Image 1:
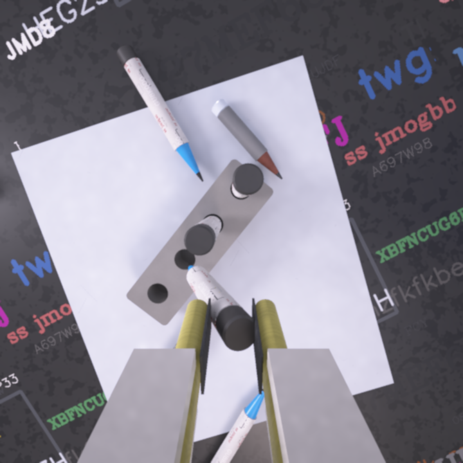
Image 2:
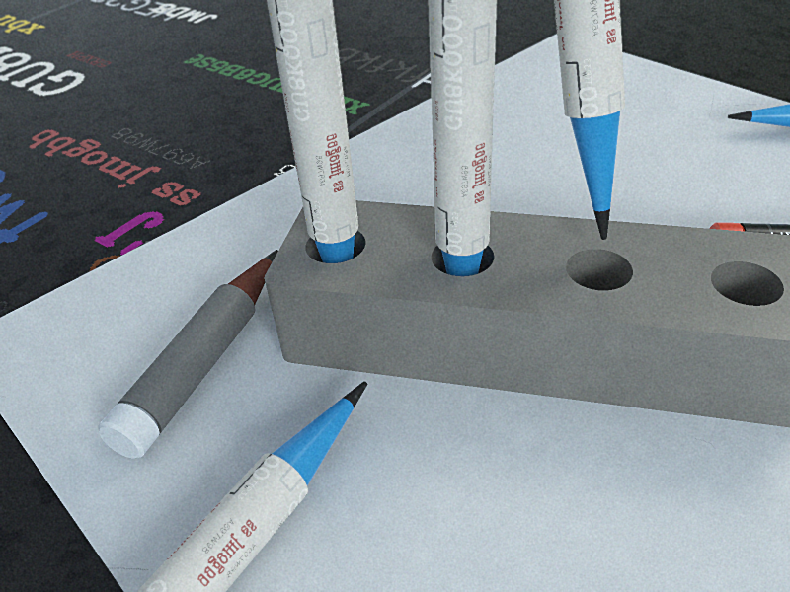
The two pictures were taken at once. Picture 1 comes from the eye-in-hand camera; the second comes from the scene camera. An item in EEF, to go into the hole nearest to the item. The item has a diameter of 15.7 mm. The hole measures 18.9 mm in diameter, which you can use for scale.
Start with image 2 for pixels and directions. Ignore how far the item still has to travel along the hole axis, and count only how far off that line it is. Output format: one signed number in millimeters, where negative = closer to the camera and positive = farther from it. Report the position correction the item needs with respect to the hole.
-6.6
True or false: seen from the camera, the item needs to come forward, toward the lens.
True
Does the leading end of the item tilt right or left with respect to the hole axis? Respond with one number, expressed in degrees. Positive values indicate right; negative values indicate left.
12
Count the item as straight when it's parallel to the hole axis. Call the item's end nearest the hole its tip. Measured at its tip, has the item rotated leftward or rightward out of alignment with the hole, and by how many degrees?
Rightward, 12°
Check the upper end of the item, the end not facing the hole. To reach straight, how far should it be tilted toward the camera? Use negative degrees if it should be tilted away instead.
13°
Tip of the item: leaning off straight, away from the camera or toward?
Toward
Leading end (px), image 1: (189, 265)
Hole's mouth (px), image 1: (184, 259)
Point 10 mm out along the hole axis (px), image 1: (182, 261)
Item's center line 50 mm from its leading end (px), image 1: (200, 280)
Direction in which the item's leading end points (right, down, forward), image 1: [-0.30, -0.09, 0.95]
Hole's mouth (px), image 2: (599, 269)
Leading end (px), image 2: (604, 238)
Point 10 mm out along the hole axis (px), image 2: (603, 241)
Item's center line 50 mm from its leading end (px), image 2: (591, 62)
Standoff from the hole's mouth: 6.2 mm
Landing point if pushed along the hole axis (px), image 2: (601, 255)
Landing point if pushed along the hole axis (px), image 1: (190, 264)
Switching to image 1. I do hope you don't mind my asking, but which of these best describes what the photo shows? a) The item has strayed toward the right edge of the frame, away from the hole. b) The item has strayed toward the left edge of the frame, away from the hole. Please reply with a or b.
a
